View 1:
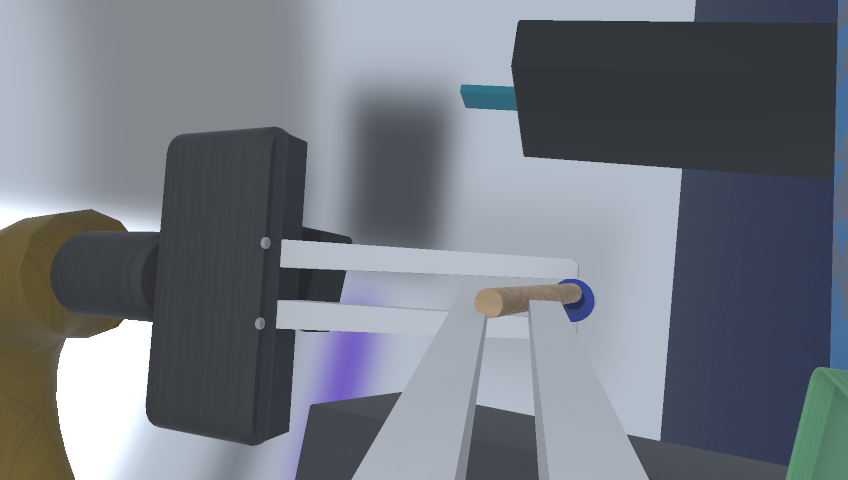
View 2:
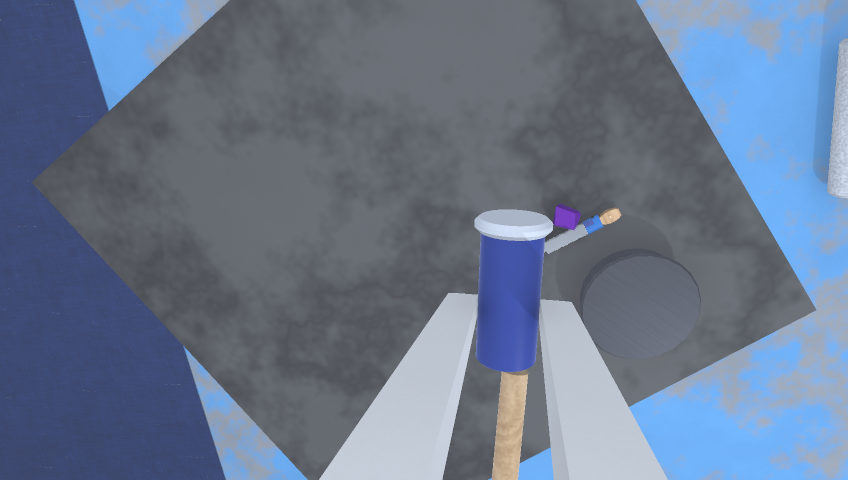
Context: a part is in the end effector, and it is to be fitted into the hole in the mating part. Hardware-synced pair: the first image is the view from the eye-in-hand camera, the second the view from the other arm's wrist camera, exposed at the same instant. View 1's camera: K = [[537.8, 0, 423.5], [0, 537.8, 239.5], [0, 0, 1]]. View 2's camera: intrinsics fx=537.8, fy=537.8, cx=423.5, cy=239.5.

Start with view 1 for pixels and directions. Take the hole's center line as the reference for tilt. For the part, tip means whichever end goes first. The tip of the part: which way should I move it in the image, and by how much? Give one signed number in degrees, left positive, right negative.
12°

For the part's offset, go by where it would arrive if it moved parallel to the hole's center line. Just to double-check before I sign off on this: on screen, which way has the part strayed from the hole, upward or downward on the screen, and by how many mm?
Upward, 2 mm

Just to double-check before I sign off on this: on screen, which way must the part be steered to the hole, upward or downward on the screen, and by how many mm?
Downward, 2 mm

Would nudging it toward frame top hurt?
Yes
